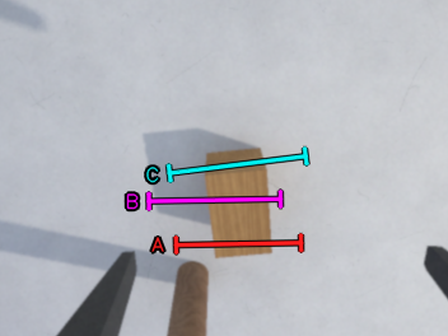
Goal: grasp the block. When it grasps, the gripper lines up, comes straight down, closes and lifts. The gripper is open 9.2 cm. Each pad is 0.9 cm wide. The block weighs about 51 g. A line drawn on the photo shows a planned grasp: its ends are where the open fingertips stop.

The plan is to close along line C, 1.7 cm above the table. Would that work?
Yes
